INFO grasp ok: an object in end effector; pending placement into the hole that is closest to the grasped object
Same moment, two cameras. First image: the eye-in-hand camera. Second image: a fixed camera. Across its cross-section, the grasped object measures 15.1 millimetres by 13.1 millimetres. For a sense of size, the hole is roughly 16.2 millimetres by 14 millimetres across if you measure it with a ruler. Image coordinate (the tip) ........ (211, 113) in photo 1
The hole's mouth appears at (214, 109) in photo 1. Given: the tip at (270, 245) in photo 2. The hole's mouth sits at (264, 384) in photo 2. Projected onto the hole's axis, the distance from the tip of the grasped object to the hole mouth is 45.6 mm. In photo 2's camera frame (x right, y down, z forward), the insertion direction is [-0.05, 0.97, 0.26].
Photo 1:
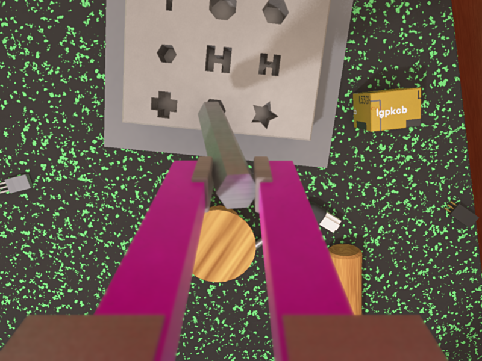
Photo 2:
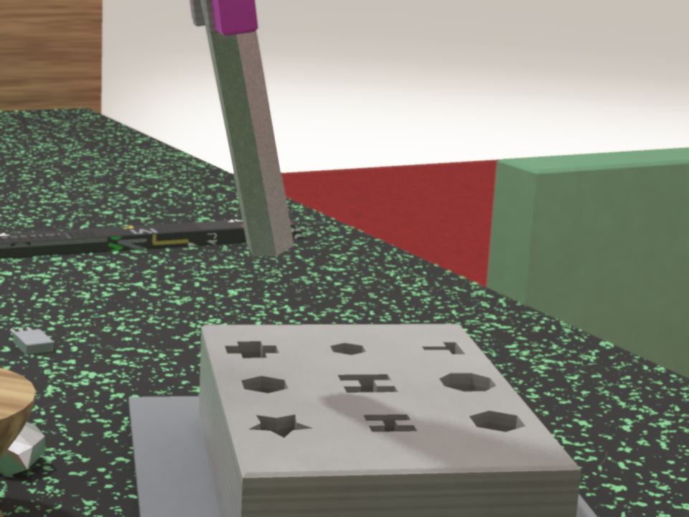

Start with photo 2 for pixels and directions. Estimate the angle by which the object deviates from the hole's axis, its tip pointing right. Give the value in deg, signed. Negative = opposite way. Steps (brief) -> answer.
Tip at (270, 245)
50 mm back along its center line: (242, 94)
If it were straight, that would be at (277, 84)
The difference has a component of 33.6 px left
At about 3.39 px/mm, that's 33.6 / 3.39 = 9.9 mm
Its rear end leans asin(9.9 / 50) = 11° that way, so its tip points right
Answer: 11
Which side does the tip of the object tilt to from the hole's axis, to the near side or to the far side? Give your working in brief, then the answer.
If it were straight, the object would be seen about 76° from end-on
It's seen about 64° from end-on
Its rear end leans 76 - 64 = 12° to the near side, so its tip points to the far side
Answer: Far side
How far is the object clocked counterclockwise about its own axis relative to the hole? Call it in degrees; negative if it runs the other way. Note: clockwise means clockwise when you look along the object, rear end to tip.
6
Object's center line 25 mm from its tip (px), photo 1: (216, 127)
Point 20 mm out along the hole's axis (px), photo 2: (267, 324)
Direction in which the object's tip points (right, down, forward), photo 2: [0.14, 0.88, 0.46]
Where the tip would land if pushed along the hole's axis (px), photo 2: (264, 385)
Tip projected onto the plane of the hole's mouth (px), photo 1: (215, 110)
